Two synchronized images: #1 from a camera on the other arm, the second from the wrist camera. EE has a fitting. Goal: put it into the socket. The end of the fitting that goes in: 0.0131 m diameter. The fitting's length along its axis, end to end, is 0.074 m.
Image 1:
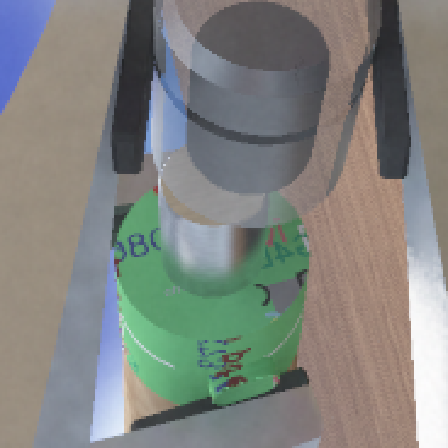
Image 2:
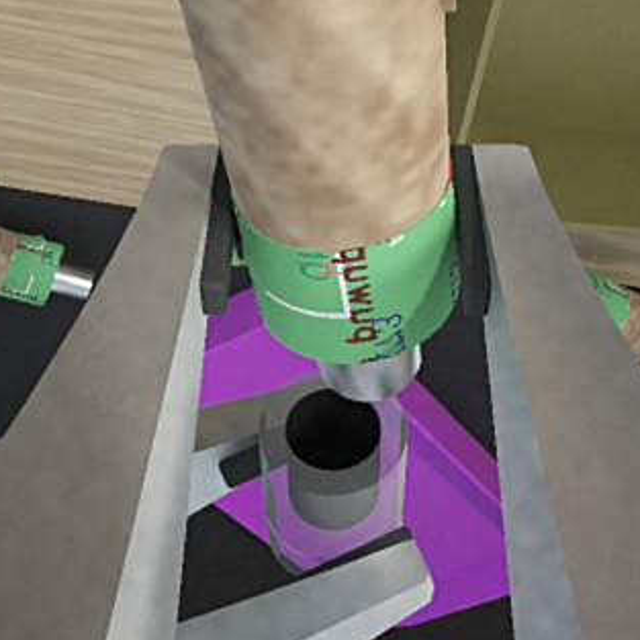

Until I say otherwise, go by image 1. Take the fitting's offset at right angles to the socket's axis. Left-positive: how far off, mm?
3 mm
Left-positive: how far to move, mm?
-3 mm
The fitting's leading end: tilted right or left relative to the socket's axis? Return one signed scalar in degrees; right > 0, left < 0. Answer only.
-3.1
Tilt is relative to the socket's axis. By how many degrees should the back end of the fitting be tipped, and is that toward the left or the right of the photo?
3.1°, toward the left.
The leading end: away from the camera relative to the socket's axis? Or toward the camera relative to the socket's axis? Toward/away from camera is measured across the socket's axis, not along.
Away
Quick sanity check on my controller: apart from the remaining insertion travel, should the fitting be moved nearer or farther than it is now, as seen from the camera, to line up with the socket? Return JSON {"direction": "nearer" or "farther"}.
{"direction": "nearer"}
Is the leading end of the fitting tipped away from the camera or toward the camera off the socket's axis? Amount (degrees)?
Away, 5.9°
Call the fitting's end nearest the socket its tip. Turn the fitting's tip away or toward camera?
toward
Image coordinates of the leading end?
(214, 180)
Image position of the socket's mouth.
(249, 137)
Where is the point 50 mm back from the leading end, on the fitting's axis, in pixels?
(210, 387)
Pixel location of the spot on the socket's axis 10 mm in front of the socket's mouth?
(243, 185)
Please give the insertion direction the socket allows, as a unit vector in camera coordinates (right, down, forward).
[0.11, -0.65, -0.75]
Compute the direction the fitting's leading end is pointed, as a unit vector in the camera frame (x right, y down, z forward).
[0.06, -0.73, -0.68]
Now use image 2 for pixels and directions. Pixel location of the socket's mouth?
(333, 427)
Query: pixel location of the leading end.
(369, 360)
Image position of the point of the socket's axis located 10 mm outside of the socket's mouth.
(332, 382)
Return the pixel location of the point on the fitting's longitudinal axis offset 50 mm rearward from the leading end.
(319, 34)
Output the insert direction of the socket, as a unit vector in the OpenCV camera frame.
[0.00, 0.80, 0.60]
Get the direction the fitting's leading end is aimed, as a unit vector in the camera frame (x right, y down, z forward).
[0.12, 0.80, 0.59]
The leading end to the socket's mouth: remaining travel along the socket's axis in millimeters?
16 mm
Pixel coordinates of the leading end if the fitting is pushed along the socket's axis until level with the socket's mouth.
(368, 437)
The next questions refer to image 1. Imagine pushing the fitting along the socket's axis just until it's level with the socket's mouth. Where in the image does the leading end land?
(222, 103)
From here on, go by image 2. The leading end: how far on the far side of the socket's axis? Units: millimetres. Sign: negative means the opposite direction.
-1
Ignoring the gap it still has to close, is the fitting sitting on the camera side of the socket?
Yes
